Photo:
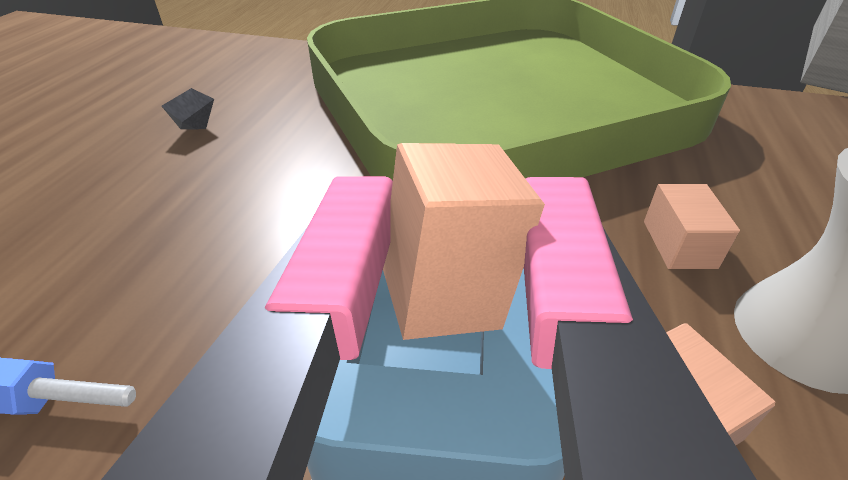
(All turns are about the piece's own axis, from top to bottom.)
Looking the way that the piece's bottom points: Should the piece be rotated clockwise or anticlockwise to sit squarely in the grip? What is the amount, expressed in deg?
21° clockwise
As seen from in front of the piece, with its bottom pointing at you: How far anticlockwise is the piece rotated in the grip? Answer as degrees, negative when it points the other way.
-21
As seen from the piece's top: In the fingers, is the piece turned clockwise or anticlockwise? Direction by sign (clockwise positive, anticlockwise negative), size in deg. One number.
-21
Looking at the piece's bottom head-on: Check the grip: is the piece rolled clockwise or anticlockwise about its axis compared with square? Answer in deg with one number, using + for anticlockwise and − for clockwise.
-21
